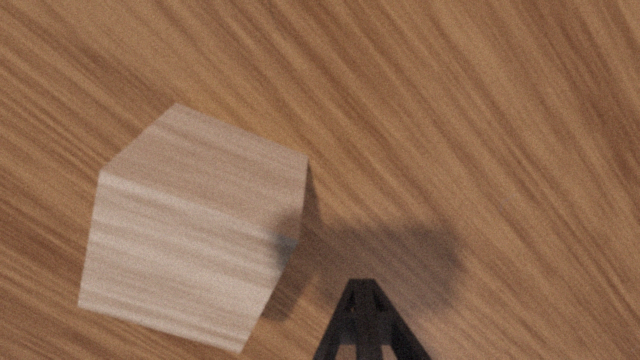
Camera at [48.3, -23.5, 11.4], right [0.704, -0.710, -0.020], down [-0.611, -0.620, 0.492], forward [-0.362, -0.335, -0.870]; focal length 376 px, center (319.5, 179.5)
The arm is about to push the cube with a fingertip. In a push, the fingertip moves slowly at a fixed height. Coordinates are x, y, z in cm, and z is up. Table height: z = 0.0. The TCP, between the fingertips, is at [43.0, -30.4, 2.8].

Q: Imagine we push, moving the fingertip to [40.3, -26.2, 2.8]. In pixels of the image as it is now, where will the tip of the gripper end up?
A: [200, 260]

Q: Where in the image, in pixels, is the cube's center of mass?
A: [206, 222]

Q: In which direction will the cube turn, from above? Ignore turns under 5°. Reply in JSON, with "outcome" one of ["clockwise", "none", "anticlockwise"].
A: {"outcome": "clockwise"}
